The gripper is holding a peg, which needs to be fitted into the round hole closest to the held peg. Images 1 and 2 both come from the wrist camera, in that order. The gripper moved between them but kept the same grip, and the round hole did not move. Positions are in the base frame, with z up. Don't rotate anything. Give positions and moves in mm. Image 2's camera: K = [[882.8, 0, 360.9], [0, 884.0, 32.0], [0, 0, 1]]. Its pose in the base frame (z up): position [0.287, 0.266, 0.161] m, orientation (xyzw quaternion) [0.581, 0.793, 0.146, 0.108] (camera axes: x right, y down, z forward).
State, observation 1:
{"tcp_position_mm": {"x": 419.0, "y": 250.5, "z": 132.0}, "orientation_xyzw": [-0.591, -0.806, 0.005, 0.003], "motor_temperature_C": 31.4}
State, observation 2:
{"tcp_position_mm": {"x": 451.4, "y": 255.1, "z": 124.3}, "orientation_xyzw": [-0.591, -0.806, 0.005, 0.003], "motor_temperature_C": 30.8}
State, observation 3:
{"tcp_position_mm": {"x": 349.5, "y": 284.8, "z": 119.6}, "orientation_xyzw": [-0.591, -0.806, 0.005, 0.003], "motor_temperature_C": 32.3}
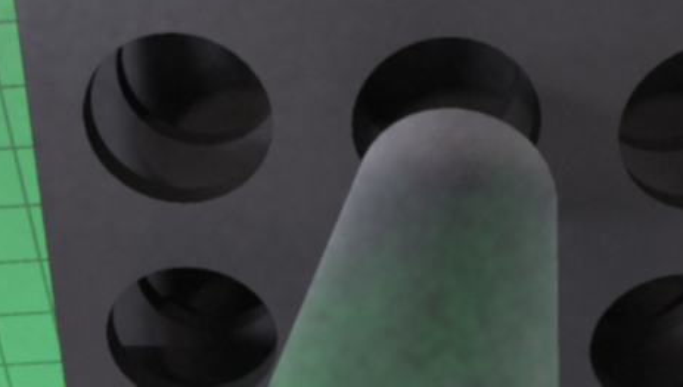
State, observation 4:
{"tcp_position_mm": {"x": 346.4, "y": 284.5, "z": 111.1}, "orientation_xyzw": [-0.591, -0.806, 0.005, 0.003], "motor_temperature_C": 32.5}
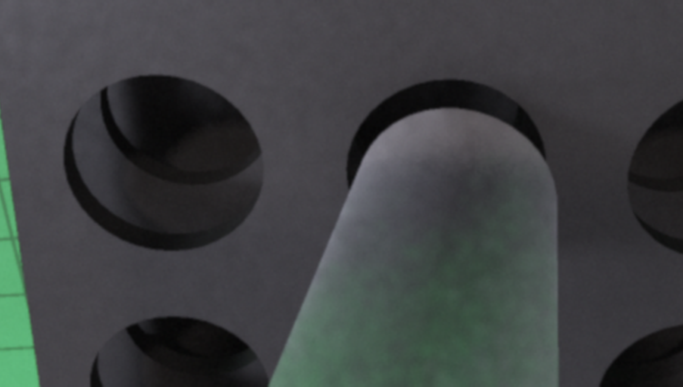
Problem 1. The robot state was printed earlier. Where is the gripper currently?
{"x": 346.4, "y": 284.5, "z": 111.1}
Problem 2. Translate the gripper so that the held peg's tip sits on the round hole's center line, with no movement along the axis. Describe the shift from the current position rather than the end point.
{"x": 0.0, "y": -1.0, "z": 0.0}
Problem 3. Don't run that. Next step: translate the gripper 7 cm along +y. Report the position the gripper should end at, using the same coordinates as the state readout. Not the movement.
{"x": 346.4, "y": 354.5, "z": 111.1}
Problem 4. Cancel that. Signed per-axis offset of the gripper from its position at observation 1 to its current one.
{"x": -72.6, "y": 34.0, "z": -20.9}
